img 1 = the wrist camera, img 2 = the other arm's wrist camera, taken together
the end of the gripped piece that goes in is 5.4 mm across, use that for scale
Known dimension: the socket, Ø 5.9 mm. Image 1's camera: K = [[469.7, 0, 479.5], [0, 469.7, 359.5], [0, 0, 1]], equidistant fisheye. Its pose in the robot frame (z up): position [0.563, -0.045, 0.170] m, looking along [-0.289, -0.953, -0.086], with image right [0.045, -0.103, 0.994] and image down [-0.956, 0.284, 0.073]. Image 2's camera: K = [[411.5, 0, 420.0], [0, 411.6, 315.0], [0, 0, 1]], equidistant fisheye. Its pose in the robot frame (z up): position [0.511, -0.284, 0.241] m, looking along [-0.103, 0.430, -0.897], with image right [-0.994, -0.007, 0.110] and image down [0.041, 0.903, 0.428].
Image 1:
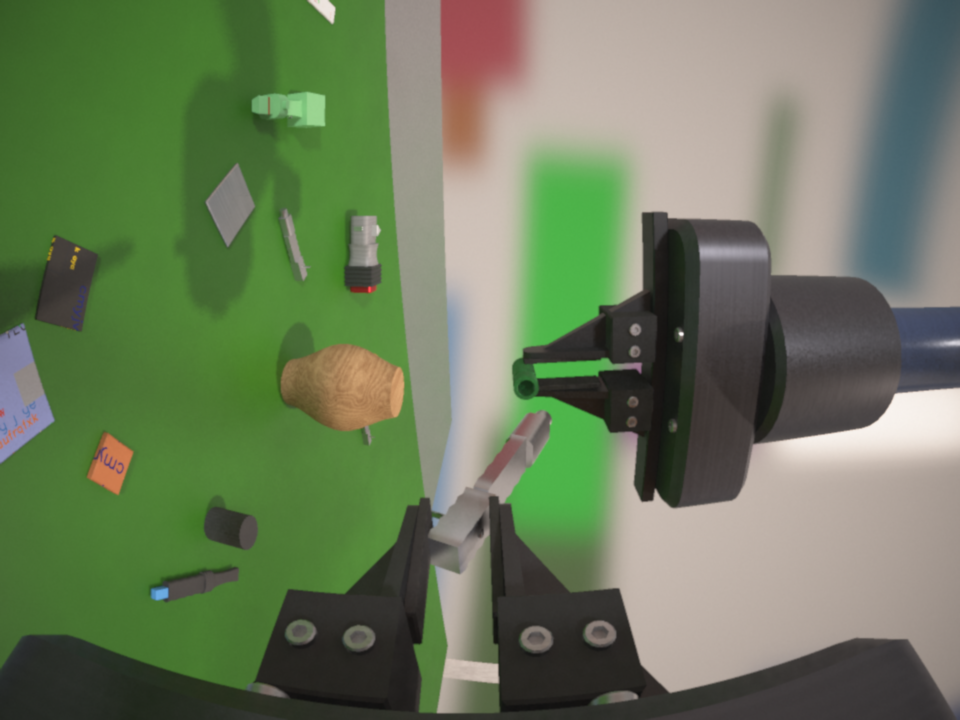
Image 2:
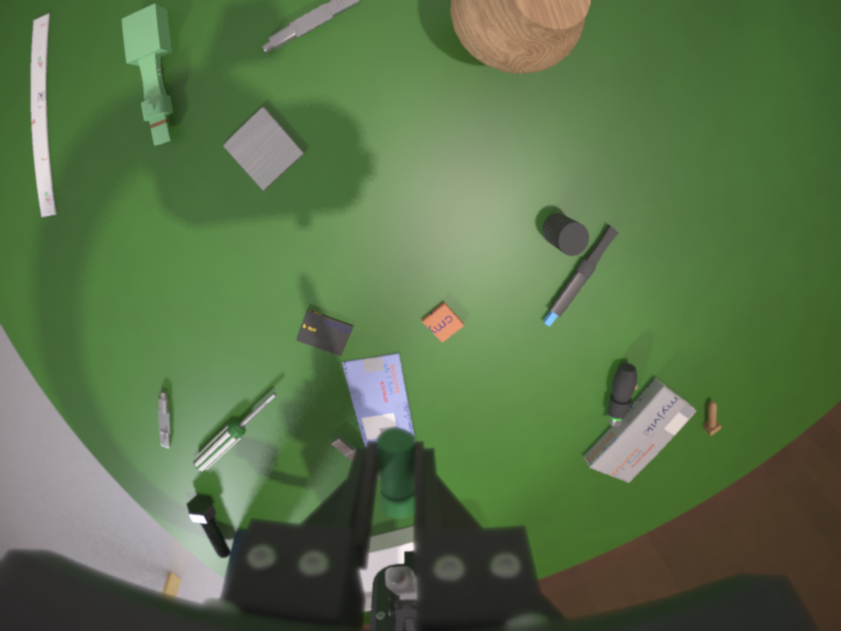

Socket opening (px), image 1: x=526, y=388
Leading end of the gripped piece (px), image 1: x=543, y=418
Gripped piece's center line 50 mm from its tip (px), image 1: x=463, y=529
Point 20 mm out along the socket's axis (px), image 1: x=529, y=410
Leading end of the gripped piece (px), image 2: x=396, y=575
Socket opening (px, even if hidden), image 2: x=398, y=506
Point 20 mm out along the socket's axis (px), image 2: x=401, y=549
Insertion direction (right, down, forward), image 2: [0.00, -0.93, -0.37]
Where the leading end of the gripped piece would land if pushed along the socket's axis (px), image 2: x=392, y=515
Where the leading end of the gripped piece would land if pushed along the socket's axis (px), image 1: x=535, y=383

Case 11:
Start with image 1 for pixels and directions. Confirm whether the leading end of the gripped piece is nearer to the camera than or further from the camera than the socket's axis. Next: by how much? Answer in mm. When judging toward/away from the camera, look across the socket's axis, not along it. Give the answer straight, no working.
Nearer, 1.0 mm

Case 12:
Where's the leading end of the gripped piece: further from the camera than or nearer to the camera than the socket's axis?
Nearer

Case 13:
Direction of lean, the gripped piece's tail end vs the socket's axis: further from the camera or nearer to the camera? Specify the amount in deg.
Further, 0.9°

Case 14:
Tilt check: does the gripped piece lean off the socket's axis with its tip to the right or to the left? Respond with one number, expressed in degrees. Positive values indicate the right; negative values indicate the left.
23.9

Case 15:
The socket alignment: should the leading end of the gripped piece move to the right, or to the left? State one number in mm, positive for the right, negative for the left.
-3.6

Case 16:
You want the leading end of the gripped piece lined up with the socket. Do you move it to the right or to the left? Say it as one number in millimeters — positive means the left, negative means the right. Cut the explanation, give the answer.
3.6
